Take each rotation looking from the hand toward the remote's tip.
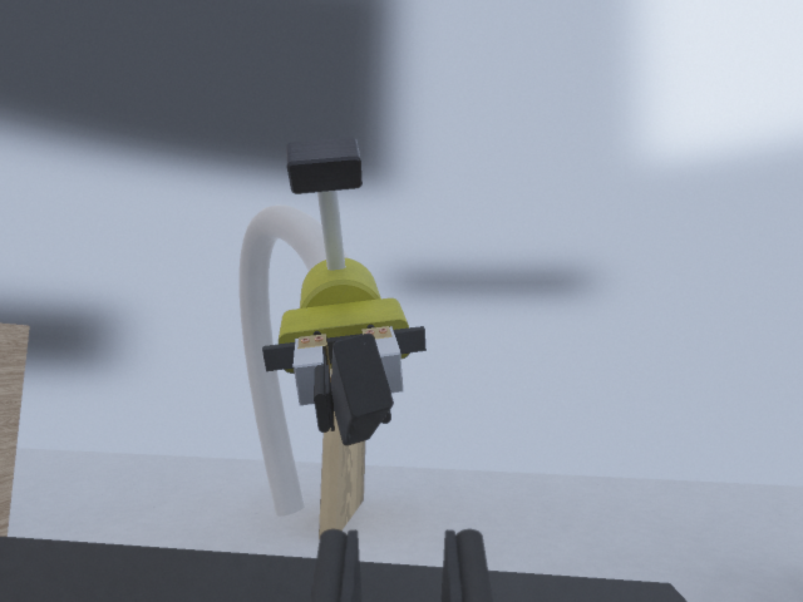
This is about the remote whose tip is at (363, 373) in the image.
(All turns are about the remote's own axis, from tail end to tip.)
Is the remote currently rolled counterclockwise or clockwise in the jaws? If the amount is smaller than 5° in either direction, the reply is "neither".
Clockwise

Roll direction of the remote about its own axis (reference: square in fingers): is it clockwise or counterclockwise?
Clockwise
